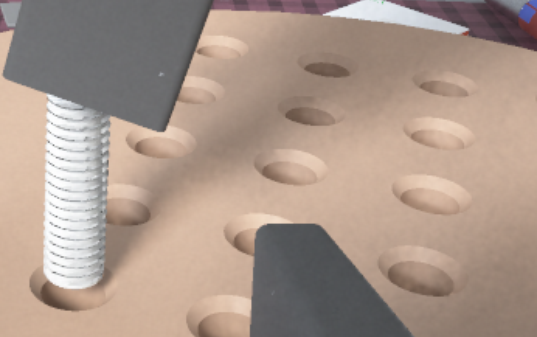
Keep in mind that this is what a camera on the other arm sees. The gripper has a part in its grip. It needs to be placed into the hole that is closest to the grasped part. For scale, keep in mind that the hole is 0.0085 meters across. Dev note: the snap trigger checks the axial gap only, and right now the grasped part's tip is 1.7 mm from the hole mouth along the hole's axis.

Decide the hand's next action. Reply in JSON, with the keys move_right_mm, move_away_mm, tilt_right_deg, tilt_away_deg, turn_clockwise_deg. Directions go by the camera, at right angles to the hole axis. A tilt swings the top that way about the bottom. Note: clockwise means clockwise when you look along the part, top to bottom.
{"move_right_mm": 0.0, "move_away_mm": 0.0, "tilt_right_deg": 0, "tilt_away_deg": 0, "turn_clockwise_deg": 0}
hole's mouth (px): (73, 283)
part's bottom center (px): (73, 272)
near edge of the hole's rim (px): (72, 303)
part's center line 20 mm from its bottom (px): (77, 136)
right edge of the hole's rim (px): (105, 284)
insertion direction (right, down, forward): [-0.01, 0.92, 0.40]
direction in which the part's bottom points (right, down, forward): [-0.01, 0.92, 0.40]
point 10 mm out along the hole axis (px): (75, 218)
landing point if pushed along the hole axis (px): (73, 283)
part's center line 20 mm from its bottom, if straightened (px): (78, 136)
